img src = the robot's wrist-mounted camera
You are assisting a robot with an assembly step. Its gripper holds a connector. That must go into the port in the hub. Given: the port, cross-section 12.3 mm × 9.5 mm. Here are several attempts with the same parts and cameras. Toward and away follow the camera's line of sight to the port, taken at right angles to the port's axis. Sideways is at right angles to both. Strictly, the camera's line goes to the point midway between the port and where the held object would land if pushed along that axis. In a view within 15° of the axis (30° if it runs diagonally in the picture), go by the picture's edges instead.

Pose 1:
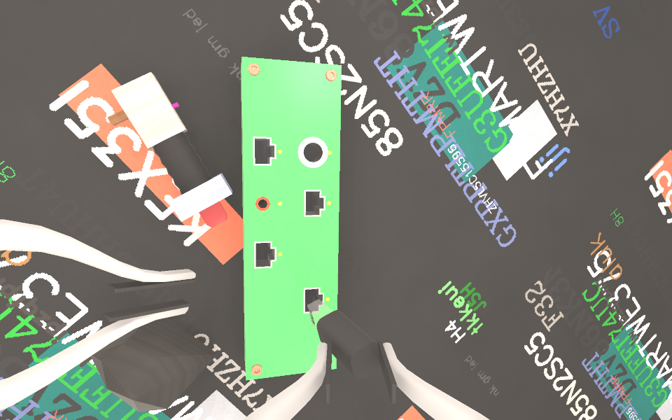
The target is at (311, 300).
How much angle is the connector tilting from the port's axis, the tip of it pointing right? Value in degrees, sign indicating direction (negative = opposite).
-10
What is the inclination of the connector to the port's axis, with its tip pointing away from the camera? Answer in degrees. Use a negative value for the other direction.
-14
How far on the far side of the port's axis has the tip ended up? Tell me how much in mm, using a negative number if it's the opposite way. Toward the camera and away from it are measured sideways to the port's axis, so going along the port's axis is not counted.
-1
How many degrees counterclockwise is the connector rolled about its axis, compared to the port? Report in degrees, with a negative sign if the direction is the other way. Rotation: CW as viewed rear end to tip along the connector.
17
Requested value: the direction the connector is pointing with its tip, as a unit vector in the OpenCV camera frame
[-0.51, -0.23, 0.83]

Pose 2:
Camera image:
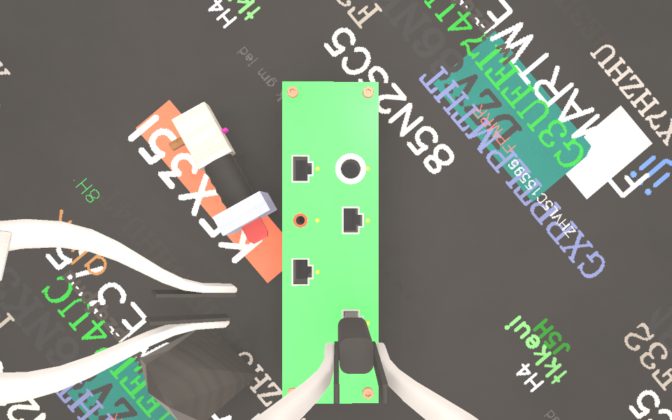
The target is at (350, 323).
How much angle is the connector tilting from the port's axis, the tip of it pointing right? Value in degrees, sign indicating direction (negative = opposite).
0
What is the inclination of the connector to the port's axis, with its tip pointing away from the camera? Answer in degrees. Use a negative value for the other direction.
0
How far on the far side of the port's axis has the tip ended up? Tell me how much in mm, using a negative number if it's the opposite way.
0
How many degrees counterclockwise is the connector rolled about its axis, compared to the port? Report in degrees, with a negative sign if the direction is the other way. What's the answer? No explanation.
0
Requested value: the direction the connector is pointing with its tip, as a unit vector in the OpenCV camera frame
[-0.01, 0.00, 1.00]

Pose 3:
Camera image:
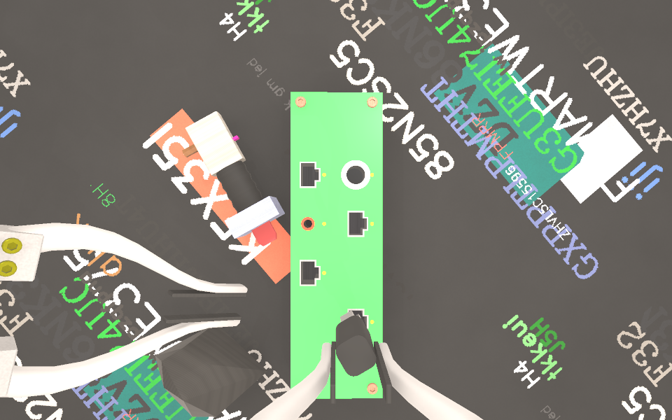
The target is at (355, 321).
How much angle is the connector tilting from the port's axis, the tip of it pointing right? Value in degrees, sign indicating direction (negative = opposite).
1
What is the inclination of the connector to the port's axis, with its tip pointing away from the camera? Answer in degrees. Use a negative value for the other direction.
0
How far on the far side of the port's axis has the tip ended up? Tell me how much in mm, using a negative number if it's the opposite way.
-3
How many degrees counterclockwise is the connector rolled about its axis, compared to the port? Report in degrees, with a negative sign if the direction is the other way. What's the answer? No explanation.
30
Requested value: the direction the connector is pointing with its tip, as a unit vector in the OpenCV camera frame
[0.00, 0.00, 1.00]

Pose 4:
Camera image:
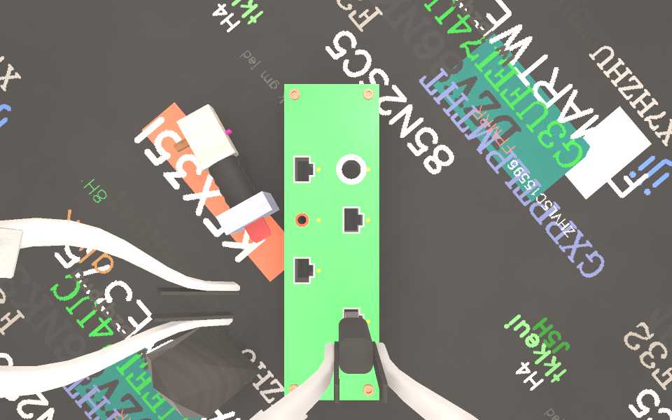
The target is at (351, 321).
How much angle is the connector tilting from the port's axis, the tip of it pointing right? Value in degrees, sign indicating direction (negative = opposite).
0
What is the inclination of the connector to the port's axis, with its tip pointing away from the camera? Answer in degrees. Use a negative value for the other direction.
0
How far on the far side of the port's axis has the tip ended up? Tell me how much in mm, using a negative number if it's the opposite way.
0
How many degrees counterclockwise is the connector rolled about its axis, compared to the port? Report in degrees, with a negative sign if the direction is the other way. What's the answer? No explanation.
0
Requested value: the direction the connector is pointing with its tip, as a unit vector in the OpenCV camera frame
[0.00, 0.00, 1.00]

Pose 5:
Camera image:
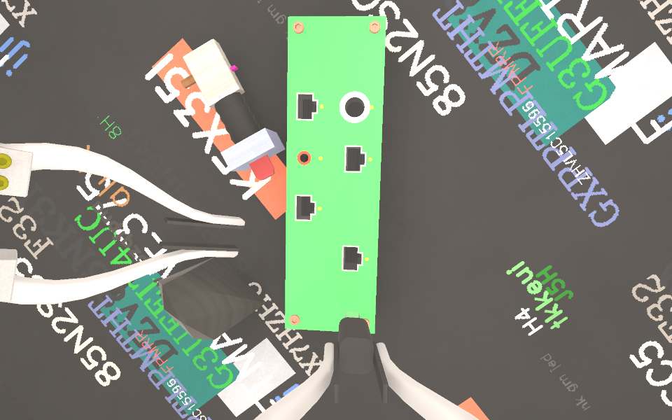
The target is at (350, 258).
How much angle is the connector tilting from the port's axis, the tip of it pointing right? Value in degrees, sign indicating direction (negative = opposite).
-4
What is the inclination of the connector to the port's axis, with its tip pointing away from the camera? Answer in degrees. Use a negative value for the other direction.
7
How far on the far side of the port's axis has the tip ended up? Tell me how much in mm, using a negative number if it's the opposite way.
30
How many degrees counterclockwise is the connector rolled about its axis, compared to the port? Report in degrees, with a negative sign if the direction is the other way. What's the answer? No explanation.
-2
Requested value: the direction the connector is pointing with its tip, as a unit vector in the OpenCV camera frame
[0.00, 0.00, 1.00]

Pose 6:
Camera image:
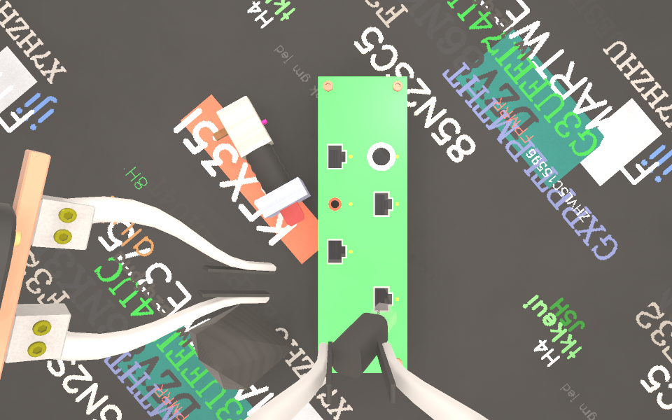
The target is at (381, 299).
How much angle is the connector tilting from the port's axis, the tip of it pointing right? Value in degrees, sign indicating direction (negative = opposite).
29
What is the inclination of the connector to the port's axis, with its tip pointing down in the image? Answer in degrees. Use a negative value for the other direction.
-10
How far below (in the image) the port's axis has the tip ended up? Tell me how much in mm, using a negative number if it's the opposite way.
3
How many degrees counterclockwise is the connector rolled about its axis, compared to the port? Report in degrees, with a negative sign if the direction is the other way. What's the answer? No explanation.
1
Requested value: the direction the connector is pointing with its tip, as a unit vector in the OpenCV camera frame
[0.48, -0.18, 0.86]

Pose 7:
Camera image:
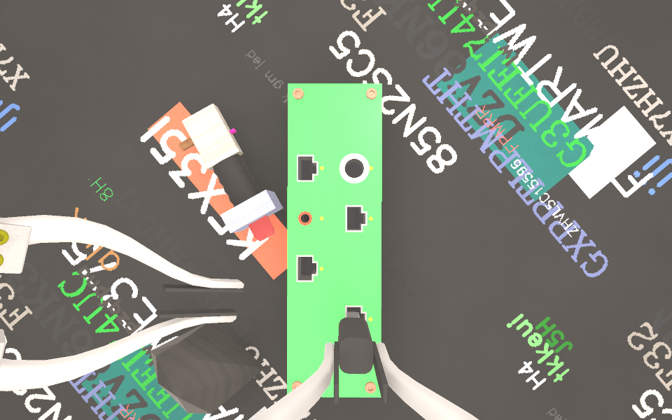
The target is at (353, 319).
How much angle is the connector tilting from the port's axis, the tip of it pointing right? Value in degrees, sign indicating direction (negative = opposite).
-1
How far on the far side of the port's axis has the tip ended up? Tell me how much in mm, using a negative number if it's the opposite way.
1
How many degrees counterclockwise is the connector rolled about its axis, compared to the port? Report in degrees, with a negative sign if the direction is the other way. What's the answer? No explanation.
-2
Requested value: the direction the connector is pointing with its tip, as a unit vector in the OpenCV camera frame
[0.00, 0.00, 1.00]

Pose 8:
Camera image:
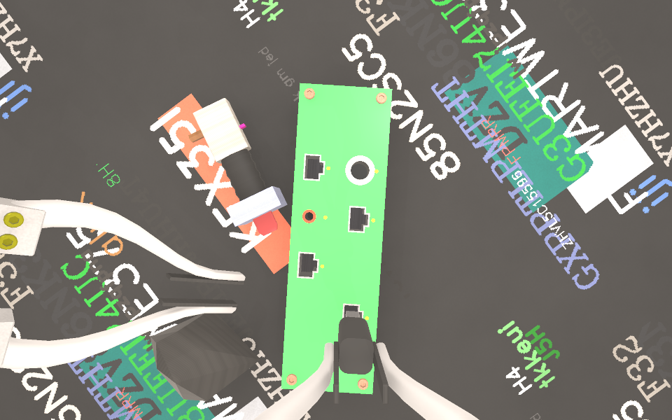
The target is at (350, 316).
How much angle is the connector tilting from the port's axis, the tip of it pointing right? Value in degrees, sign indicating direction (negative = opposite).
0
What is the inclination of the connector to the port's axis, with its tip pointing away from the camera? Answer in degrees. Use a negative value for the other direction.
0
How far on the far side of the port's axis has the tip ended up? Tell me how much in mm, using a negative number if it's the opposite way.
0
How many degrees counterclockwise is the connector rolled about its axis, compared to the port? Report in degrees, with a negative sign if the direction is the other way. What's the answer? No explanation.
0
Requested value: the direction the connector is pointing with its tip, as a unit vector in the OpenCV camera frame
[0.00, -0.01, 1.00]
